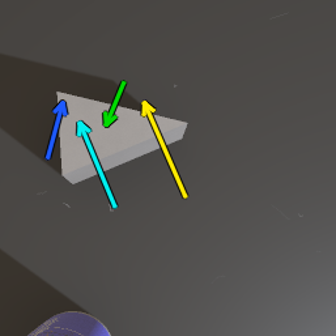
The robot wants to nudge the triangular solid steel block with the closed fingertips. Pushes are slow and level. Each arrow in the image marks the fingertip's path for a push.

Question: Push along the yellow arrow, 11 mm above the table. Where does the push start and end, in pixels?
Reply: From (185, 196) to (144, 103)

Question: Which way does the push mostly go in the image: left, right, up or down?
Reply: up

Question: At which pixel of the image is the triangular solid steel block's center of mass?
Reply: (105, 137)

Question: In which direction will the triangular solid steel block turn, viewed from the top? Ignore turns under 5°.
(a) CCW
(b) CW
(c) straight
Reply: a
